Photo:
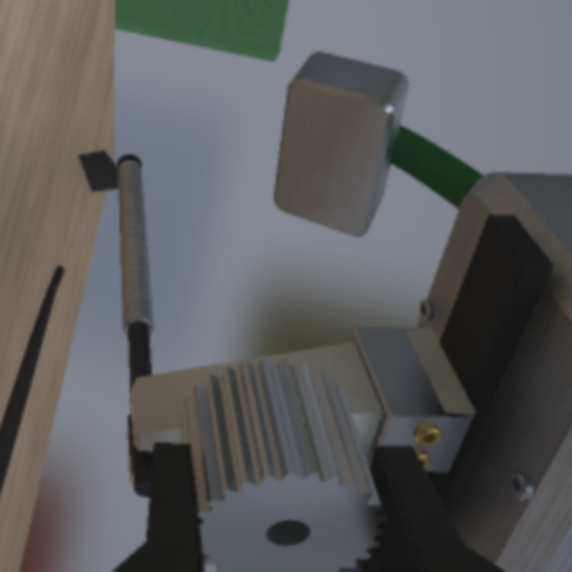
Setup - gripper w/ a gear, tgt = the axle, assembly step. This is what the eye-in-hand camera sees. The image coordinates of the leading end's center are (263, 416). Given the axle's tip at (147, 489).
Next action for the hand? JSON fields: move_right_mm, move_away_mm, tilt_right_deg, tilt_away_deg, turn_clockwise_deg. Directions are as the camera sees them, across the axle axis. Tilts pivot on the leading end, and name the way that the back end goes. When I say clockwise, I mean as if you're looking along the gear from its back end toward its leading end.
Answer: {"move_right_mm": -23.7, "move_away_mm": 25.1, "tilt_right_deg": 0, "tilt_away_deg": 0, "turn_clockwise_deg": 0}

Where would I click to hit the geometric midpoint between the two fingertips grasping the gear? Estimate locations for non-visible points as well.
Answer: (277, 473)

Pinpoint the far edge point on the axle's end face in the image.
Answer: (148, 497)

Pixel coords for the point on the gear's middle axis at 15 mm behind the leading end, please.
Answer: (279, 494)

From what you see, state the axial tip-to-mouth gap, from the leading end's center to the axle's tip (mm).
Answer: 4.1 mm

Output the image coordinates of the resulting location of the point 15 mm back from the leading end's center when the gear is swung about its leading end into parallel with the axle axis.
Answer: (279, 494)

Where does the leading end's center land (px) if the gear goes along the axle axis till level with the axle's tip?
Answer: (259, 397)
